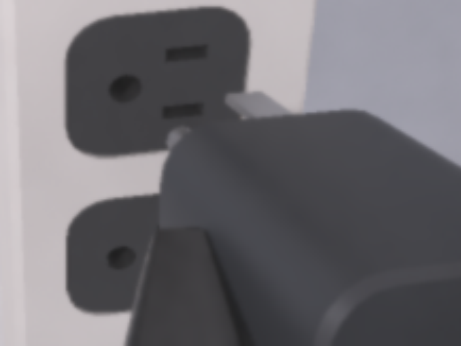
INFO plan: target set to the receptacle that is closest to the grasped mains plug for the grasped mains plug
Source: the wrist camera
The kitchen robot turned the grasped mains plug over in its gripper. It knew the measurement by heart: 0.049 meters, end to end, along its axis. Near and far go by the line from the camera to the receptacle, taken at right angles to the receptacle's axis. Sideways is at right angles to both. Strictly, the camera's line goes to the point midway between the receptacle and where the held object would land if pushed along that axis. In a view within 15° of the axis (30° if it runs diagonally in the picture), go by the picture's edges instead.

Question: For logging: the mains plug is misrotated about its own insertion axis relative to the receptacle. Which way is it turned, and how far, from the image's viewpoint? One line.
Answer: clockwise 4 degrees
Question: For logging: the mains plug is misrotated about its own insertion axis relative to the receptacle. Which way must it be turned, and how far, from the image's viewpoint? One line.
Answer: counterclockwise 4 degrees
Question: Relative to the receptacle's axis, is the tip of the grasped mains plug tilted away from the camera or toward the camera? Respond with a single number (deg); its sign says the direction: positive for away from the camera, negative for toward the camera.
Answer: +10
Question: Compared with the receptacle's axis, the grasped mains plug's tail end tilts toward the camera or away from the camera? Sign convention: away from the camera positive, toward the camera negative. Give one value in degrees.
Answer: -10
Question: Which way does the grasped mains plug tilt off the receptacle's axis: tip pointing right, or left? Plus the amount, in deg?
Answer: left, 11°
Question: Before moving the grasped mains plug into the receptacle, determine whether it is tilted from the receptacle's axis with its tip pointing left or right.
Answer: left
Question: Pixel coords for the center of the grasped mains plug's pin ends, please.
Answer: [212, 135]
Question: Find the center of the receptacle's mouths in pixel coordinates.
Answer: [157, 85]
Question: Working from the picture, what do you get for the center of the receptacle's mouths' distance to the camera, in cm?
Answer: 14.5 cm
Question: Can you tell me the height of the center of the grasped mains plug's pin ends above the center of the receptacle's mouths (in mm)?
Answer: 13.8 mm
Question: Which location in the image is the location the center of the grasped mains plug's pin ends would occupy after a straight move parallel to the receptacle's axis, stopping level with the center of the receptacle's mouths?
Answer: [179, 82]
